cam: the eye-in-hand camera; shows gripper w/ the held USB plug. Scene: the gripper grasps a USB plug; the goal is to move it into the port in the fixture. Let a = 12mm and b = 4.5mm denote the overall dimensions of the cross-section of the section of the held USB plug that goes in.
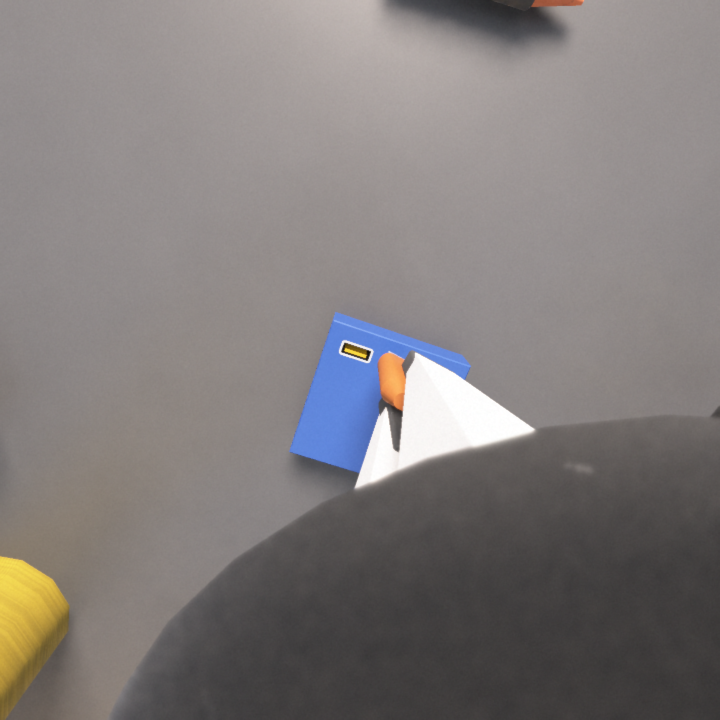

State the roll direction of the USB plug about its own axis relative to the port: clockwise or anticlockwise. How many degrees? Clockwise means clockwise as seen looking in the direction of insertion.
Clockwise, 10°

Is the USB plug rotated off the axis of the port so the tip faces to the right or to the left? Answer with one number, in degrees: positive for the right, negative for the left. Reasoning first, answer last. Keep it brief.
Tip at x=399, y=362
20 mm back along its center line: x=403, y=376
If it were straight, that would be at x=403, y=379
The difference has a component of 0.3 px to the left
At about 2.83 px/mm, that's 0.3 / 2.83 = 0.1 mm
Its back end leans asin(0.1 / 20) = 0° that way
Answer: 0

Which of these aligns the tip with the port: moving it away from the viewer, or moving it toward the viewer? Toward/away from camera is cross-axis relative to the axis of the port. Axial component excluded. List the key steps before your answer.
Tip at x=399, y=362, port at x=356, y=351
Gap along the axis ≈ 12.8 mm
Pushed straight in, it lands at x=396, y=353
Its miss has a component of 7.2 px away from the viewer
Scale that way ≈ 2.25 px/mm
Offset = 7.2 / 2.25 = 3.2 mm
Answer: Toward

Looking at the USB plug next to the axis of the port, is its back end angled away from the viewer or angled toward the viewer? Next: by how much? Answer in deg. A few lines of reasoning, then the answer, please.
If it were straight, the USB plug would be seen about 18° from end-on
It's seen about 15° from end-on
Its back end leans 18 - 15 = 3° toward the viewer, so its tip points away from the viewer
Answer: Toward, 3°

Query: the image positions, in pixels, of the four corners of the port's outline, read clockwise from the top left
x=344, y=341, x=371, y=351, x=367, y=361, x=340, y=352

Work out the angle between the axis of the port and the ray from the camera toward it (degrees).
16°

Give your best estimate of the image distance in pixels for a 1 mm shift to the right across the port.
2.3

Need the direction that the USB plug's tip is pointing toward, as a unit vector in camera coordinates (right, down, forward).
[0.01, -0.25, 0.97]
